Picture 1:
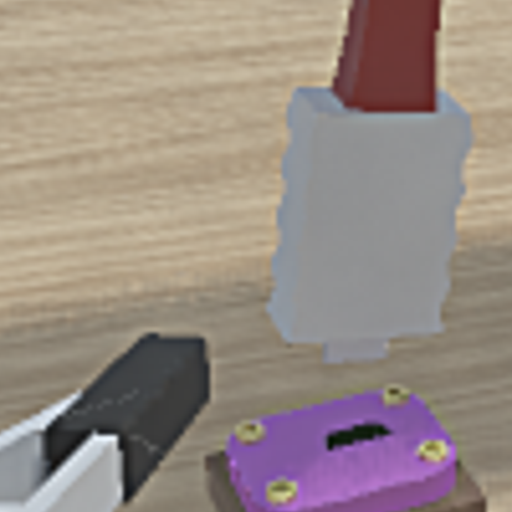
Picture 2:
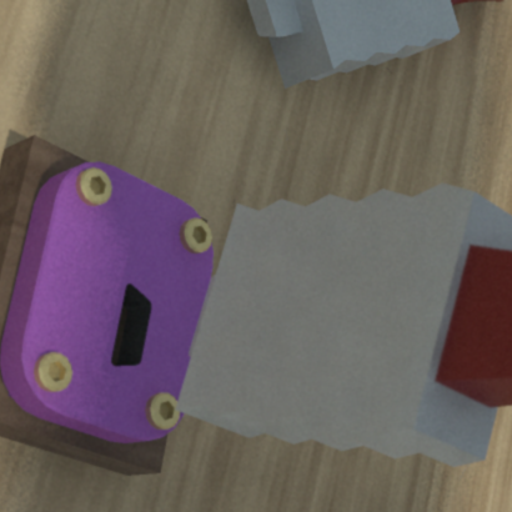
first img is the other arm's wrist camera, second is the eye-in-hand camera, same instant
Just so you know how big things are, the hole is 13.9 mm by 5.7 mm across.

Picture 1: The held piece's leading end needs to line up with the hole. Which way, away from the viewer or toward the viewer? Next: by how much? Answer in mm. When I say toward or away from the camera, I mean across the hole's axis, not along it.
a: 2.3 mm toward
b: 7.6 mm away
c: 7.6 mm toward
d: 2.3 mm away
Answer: a
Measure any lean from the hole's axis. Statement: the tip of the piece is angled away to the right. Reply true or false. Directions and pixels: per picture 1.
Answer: false
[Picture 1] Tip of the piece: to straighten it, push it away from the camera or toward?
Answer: Away
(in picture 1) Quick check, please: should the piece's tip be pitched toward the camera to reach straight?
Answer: No
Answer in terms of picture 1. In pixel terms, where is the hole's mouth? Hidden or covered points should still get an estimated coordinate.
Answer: [356, 434]
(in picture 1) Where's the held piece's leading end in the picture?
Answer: [350, 355]
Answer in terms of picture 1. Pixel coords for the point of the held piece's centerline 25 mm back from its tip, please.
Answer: [365, 239]
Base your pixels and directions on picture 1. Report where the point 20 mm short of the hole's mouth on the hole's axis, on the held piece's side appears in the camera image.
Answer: [352, 350]
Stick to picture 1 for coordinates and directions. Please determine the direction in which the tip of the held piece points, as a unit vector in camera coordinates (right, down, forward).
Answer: [-0.18, 0.88, 0.44]
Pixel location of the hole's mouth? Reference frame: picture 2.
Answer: [132, 328]
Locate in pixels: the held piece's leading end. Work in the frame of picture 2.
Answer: [212, 320]
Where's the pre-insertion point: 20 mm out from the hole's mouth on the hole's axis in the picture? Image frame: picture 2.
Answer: [212, 310]
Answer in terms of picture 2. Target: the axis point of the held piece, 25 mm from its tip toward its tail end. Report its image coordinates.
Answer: [322, 323]
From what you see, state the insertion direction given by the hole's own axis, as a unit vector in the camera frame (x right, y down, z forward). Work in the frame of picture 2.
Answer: [-0.67, 0.13, 0.73]
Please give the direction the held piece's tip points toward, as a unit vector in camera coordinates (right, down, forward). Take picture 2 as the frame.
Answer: [-0.64, -0.02, 0.77]
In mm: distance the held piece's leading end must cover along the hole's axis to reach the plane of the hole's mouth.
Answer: 17.4 mm
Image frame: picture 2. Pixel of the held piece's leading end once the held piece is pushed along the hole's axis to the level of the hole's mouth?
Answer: [143, 335]
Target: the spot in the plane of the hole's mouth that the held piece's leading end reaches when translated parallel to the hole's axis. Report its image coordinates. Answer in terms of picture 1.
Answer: [354, 428]
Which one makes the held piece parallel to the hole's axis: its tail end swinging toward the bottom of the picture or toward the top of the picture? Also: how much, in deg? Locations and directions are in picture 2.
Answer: 7.9 degrees up
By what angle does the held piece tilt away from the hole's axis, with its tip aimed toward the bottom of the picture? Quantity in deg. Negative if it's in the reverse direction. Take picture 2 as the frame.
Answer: -7.9
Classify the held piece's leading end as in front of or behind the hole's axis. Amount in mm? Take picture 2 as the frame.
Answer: 1.8 mm behind
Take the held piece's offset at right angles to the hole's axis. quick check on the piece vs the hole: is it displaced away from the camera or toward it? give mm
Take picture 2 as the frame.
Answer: away from the camera, 1.8 mm
